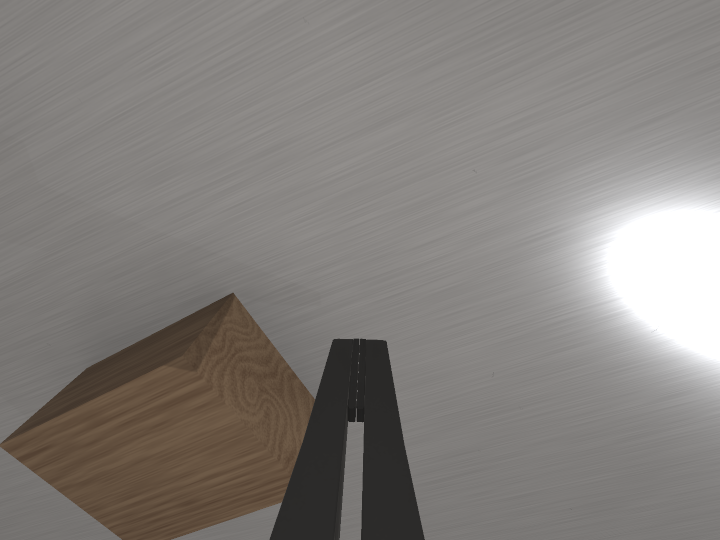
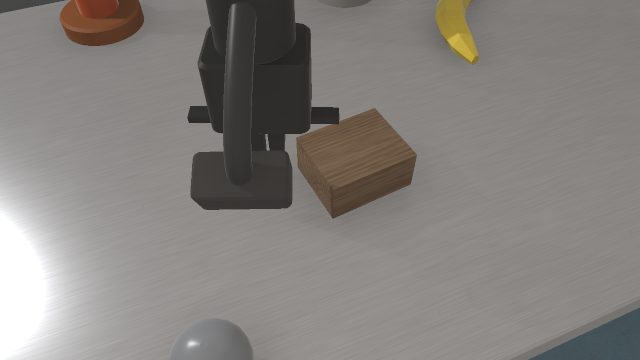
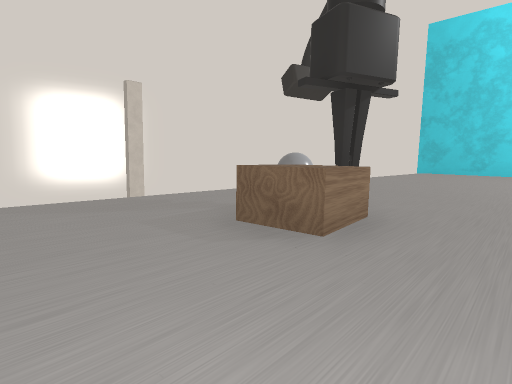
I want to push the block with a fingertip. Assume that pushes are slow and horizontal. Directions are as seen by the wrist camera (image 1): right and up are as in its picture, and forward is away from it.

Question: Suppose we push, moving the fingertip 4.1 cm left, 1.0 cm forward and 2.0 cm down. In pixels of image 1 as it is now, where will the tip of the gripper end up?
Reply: [247, 394]

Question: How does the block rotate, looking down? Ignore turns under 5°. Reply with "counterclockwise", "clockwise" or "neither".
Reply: neither

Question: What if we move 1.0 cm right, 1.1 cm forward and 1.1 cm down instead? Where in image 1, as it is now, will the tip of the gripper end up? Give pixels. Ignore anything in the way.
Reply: [386, 368]

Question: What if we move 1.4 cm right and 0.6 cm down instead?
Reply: [401, 361]

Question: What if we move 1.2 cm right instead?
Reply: [395, 344]
